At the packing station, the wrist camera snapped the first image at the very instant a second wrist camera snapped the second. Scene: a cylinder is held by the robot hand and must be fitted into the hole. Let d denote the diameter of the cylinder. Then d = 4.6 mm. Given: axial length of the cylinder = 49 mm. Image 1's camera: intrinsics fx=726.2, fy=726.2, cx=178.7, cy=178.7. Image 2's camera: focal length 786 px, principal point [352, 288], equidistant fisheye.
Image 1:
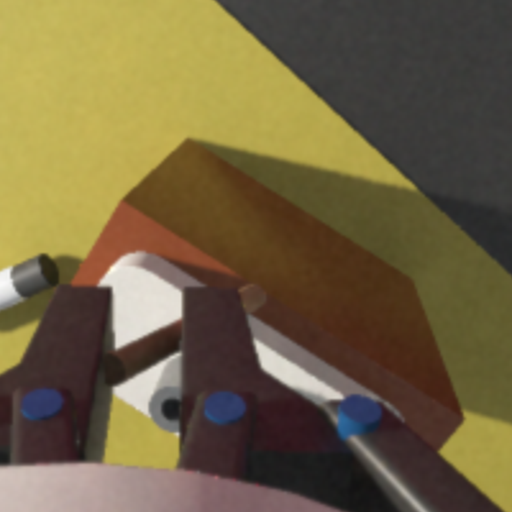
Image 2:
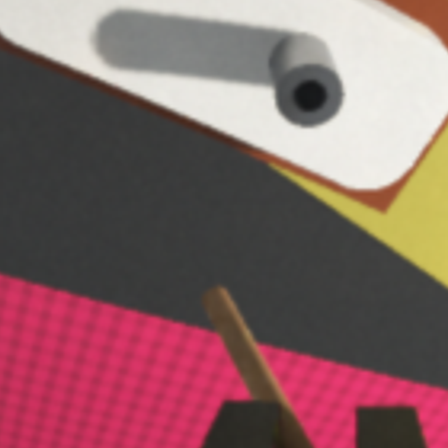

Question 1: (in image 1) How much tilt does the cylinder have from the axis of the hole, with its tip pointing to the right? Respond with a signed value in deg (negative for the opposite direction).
20.3
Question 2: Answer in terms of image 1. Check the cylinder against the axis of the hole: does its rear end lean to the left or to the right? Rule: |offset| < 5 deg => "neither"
Left
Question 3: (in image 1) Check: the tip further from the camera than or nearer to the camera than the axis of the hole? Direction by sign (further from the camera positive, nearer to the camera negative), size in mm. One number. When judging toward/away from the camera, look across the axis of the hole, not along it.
-35
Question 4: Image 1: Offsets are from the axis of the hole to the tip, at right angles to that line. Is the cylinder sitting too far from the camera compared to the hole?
No
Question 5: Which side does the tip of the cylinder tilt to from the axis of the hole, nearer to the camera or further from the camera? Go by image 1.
Further
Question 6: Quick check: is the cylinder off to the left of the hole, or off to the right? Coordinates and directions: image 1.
It's off to the right.
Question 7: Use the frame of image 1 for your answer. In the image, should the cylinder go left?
Yes
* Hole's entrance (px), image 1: [173, 409]
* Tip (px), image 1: [254, 296]
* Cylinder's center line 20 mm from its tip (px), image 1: [208, 320]
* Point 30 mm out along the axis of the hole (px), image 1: [142, 496]
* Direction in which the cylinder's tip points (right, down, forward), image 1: [0.49, -0.07, 0.87]
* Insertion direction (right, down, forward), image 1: [0.18, -0.21, 0.96]
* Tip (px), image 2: [214, 297]
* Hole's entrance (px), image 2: [309, 96]
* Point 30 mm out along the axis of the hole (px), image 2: [334, 192]
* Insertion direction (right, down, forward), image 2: [-0.15, -0.61, 0.78]
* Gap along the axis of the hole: 9 mm
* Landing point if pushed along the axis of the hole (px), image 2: [213, 265]
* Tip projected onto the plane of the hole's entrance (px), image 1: [258, 279]
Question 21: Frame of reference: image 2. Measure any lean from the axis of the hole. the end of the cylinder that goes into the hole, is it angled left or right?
left
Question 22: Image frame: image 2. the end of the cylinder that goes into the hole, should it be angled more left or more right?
right
